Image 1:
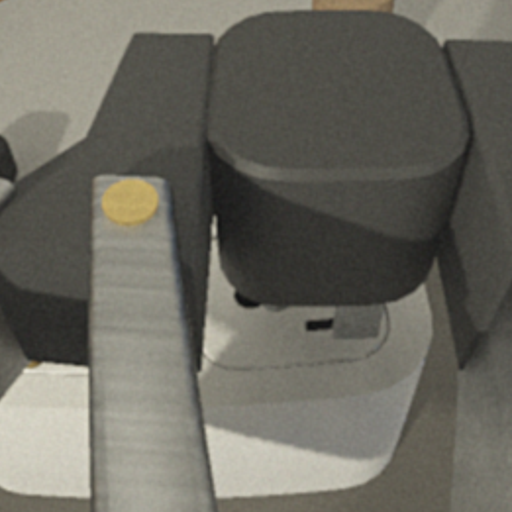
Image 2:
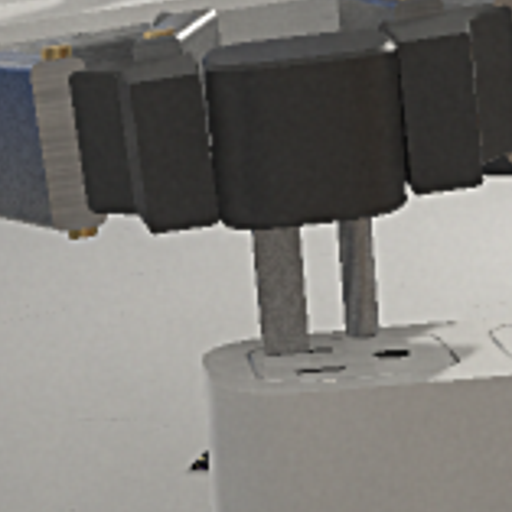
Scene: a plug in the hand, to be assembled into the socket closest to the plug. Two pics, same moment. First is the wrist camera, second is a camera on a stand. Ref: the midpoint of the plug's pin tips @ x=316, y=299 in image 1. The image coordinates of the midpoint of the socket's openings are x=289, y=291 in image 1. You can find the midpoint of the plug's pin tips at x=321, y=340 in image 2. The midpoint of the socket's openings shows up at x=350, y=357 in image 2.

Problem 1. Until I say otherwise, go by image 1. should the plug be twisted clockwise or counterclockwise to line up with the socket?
counterclockwise
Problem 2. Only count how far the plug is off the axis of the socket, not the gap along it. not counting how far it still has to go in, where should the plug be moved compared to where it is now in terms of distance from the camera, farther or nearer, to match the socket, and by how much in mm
farther, 2.9 mm
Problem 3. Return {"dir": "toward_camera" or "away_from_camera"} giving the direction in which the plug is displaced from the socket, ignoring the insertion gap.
{"dir": "toward_camera"}
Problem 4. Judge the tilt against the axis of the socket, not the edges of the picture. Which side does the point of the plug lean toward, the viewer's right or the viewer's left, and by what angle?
The viewer's left, 2°
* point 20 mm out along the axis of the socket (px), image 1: x=287, y=206
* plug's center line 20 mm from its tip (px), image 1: x=324, y=211
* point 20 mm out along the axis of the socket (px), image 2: x=345, y=216
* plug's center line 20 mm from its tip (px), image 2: x=309, y=200
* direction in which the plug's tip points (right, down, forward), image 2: [0.12, 0.93, 0.35]
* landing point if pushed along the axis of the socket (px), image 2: x=322, y=354
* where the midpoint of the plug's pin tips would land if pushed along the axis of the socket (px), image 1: x=316, y=307
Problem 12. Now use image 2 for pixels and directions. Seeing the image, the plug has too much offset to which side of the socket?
The left
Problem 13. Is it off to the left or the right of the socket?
left
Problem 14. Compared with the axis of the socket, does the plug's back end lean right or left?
left
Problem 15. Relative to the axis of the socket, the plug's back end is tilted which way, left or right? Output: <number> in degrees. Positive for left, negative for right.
2
